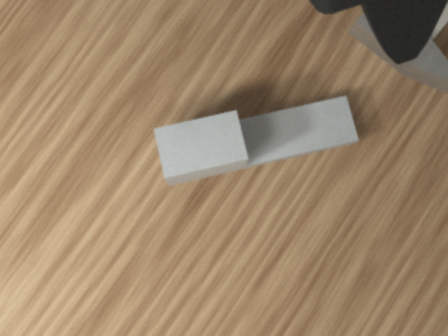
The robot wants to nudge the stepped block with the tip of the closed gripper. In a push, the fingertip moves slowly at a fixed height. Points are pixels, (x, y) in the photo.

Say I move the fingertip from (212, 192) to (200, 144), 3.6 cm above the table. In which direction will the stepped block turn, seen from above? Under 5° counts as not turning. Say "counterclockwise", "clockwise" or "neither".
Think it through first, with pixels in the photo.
In the photo, it goes mostly up.
The center of mass is at (229, 144). Projected to the push's height, it's at (230, 140).
The push's line passes left of the center of mass.
Pushing up, left of the center of mass, turns it clockwise.
Answer: clockwise
